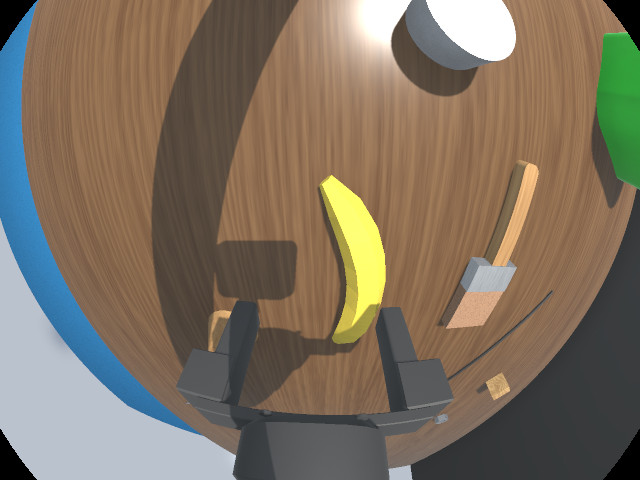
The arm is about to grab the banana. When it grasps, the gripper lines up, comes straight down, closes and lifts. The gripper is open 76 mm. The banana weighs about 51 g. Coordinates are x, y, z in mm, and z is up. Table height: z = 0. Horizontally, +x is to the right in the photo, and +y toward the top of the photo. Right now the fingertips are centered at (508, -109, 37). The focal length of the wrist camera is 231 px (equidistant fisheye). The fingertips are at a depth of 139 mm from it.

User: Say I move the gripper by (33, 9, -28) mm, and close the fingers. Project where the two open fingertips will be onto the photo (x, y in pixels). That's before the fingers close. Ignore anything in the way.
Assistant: (311, 278) and (415, 280)

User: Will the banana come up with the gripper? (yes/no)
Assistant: yes

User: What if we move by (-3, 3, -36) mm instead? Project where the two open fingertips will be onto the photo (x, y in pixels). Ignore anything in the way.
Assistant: (264, 277) and (365, 281)

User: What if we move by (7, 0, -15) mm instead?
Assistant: (273, 298) and (383, 302)

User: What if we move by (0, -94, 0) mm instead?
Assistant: (276, 382) and (359, 385)

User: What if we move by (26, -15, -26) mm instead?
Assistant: (303, 304) and (400, 305)

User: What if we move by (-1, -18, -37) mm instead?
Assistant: (271, 297) and (365, 301)

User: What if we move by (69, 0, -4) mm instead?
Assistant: (366, 311) and (465, 306)

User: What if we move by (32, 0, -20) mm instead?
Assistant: (309, 295) and (414, 296)
